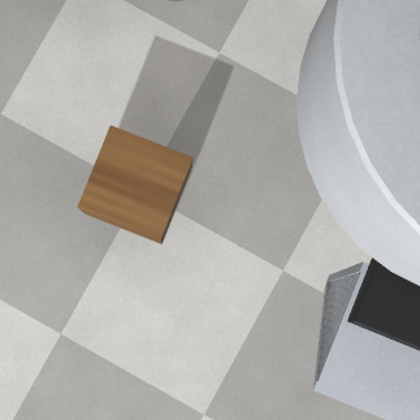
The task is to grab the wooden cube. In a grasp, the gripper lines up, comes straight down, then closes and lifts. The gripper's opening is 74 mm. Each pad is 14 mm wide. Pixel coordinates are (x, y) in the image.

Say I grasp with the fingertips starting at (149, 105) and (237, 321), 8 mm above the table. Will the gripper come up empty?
Yes.
